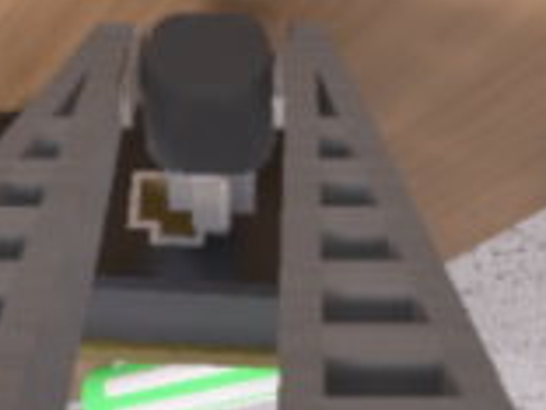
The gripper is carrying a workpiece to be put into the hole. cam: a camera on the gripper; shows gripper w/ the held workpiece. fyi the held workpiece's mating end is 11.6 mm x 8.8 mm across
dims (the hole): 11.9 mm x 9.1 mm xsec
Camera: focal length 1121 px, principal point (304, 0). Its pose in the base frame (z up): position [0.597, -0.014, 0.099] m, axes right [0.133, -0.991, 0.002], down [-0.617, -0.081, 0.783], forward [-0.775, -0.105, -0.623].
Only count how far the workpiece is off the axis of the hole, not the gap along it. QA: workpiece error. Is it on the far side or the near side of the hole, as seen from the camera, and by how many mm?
Near side, 1.4 mm
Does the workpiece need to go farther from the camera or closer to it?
Farther from the camera, by 1.4 mm.
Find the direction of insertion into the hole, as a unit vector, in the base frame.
[-1.00, 0.00, 0.00]
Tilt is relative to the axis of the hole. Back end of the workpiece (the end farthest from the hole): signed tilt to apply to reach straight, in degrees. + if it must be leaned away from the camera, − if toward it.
2°
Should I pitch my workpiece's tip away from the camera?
No.
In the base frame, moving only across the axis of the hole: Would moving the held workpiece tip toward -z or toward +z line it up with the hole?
-z
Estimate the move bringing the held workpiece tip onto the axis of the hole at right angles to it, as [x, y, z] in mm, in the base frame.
[0.0, 4.5, -1.6]
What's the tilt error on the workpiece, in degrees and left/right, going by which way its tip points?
5° right
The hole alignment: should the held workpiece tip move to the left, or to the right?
left
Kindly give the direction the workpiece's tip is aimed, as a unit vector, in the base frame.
[-1.00, -0.08, -0.03]
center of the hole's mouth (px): (179, 201)
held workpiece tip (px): (213, 190)
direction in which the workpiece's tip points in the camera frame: [-0.05, 0.60, 0.80]
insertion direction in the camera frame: [-0.13, 0.62, 0.78]
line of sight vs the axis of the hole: 28°
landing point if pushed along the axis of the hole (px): (209, 213)
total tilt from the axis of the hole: 5°
